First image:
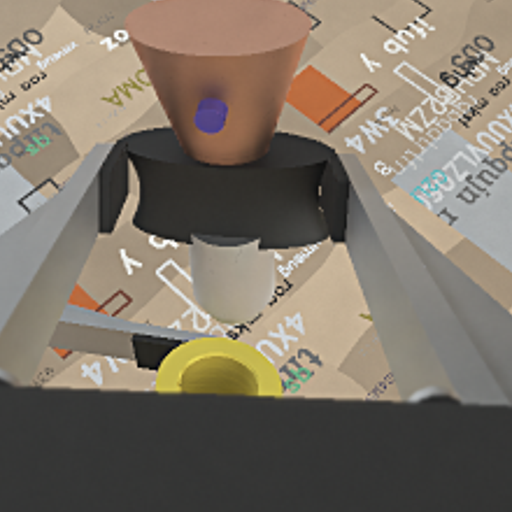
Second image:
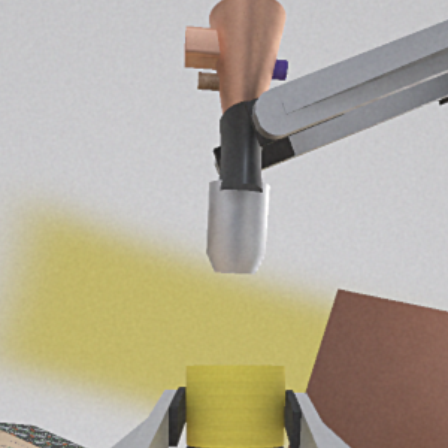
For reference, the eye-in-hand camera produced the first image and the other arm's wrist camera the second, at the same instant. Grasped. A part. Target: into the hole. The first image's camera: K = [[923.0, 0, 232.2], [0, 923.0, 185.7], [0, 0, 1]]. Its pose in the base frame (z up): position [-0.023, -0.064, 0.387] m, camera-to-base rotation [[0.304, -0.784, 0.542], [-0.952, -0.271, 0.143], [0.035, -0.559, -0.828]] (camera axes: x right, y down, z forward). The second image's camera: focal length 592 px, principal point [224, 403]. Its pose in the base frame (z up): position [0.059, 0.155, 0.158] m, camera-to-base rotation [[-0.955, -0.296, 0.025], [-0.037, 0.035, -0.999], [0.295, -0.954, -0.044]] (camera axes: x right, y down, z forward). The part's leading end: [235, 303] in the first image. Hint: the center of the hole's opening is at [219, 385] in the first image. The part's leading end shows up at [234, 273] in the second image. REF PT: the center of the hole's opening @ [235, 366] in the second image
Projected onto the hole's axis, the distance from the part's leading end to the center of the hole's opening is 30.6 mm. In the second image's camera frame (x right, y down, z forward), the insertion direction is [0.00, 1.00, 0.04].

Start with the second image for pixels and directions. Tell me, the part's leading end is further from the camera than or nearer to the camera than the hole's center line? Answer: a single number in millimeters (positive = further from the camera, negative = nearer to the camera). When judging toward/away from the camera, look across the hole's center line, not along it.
0

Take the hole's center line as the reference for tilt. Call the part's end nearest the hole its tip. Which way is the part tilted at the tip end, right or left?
Left

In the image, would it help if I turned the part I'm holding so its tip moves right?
Yes

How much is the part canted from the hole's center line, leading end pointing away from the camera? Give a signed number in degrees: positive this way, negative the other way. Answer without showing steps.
9

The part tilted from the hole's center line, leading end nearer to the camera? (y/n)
No

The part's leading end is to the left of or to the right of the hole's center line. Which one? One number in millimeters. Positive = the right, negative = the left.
0

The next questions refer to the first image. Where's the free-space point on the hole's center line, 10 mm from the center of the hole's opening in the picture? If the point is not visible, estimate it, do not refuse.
[224, 360]

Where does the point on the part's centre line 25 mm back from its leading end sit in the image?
[230, 225]

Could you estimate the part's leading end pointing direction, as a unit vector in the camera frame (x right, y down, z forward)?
[0.05, 0.77, 0.64]

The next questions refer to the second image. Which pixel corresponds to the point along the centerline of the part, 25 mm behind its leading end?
[238, 193]

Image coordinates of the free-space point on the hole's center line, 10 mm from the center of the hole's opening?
[235, 336]

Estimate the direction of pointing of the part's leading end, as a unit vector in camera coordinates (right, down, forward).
[-0.05, 0.98, 0.20]

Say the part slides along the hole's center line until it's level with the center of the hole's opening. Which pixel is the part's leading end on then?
[234, 366]

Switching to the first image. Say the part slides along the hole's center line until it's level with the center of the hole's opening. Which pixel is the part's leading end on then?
[220, 385]
